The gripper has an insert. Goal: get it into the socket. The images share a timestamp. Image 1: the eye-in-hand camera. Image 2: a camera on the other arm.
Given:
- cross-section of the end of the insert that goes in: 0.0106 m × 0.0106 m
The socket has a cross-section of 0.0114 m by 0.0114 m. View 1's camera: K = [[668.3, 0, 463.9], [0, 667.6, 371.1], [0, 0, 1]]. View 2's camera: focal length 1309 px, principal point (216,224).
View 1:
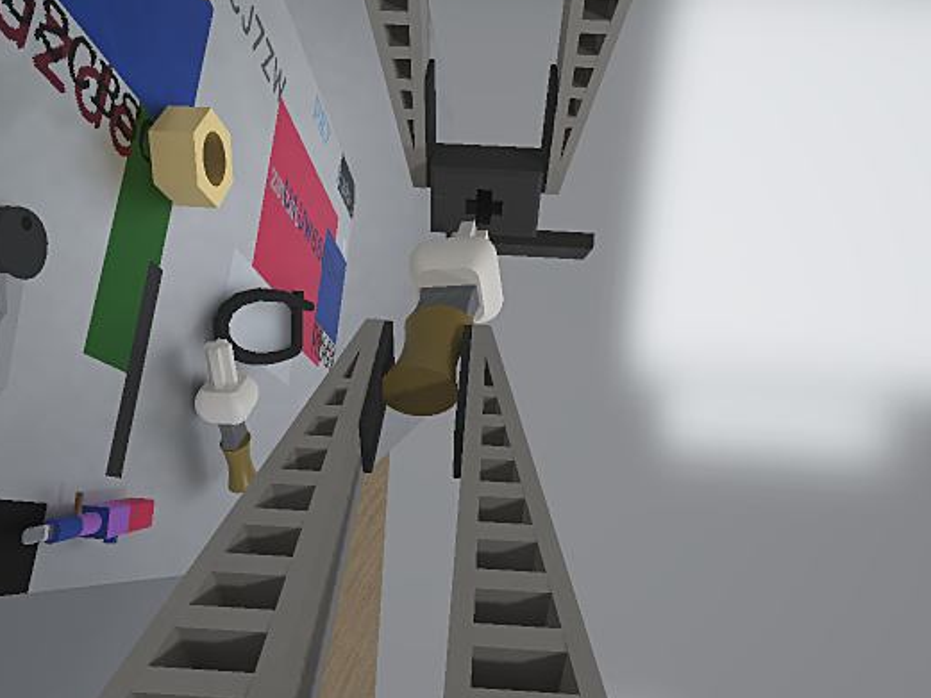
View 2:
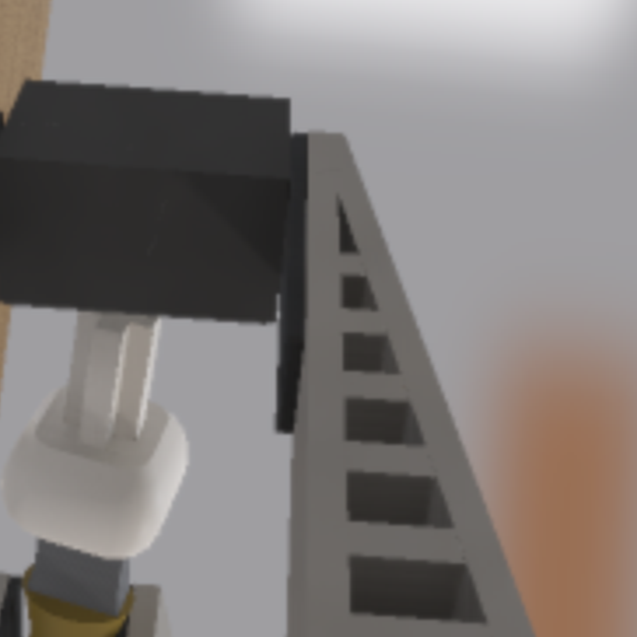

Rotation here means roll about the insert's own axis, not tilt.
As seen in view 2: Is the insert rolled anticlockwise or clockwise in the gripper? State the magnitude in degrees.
clockwise, 10.8°

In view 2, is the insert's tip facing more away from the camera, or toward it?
toward

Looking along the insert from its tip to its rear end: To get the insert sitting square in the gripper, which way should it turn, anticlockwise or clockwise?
anticlockwise
